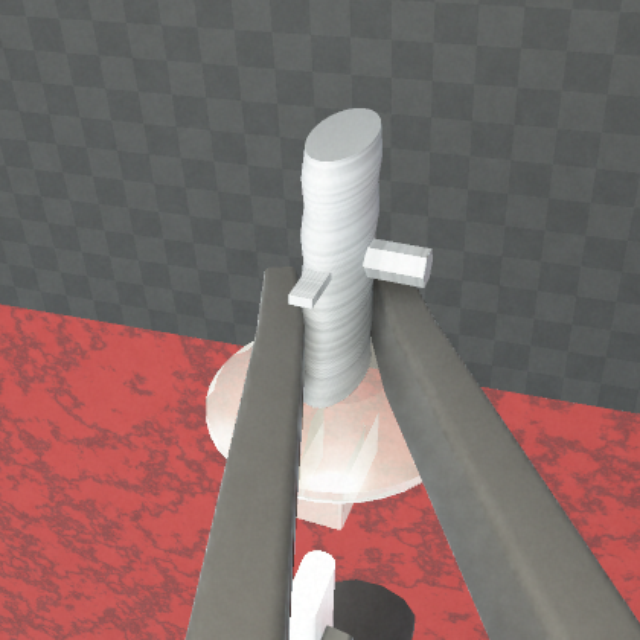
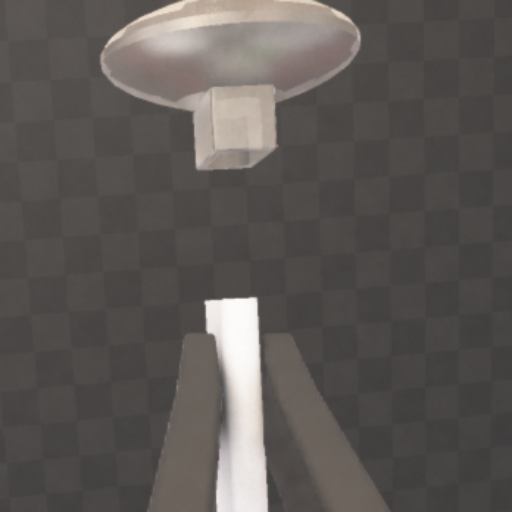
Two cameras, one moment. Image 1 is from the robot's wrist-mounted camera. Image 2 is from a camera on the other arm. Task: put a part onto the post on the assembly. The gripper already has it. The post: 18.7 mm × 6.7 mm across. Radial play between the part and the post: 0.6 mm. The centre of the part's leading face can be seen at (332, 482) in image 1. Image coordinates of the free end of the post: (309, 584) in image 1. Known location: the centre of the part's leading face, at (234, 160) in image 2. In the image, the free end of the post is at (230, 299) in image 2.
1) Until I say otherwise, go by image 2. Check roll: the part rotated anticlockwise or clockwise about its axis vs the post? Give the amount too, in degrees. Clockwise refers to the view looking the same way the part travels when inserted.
Clockwise, 2 degrees

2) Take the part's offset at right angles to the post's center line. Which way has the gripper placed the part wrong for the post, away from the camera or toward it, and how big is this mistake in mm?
Away from the camera, 4.3 mm.

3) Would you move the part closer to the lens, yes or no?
Yes

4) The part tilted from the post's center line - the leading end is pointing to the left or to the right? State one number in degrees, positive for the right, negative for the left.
0

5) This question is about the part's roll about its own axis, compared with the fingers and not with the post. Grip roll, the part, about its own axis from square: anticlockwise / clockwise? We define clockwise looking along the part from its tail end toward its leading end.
Clockwise

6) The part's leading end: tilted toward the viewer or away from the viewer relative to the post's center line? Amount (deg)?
0 degrees

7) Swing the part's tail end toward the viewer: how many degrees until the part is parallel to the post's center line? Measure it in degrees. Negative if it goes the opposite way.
0
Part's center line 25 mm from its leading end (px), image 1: (335, 375)
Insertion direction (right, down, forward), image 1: [0.03, 0.86, 0.52]
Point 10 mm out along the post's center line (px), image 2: (227, 243)
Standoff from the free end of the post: 25.0 mm
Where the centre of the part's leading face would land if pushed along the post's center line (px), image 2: (241, 298)
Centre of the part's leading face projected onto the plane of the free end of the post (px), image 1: (329, 574)
